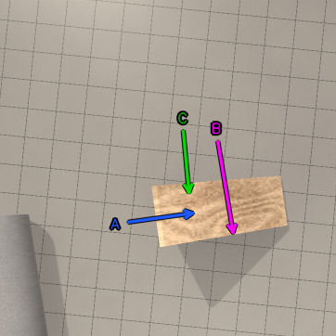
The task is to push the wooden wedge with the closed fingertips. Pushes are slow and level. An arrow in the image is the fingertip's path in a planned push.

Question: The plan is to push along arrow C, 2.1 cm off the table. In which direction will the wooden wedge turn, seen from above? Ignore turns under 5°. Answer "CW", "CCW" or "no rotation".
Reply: CCW
